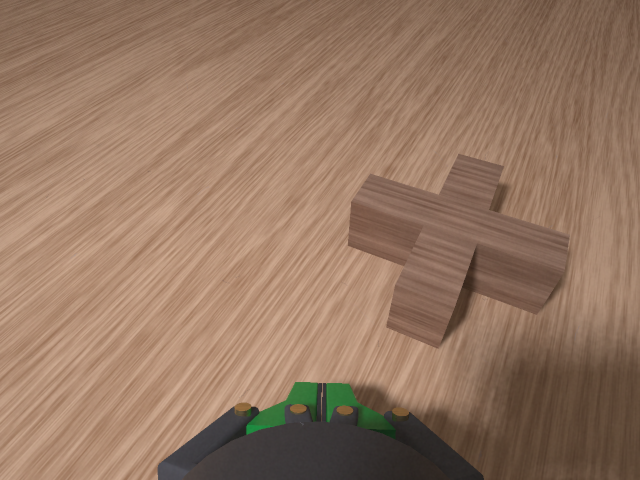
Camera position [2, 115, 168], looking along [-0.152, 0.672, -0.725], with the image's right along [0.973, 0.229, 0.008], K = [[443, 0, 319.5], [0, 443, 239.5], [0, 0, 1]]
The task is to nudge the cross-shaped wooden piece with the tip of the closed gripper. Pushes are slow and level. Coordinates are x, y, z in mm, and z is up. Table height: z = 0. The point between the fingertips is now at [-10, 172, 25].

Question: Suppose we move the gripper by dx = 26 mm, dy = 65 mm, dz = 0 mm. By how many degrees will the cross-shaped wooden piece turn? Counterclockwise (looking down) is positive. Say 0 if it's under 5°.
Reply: 0

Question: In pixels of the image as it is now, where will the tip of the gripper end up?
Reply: [417, 276]

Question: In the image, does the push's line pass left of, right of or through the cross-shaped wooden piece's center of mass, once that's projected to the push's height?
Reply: Through it

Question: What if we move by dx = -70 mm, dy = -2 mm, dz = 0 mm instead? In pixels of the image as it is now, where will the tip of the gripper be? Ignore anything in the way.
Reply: [122, 372]

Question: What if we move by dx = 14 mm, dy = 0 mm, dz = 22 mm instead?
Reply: [369, 392]

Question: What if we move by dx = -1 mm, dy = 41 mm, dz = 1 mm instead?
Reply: [342, 307]
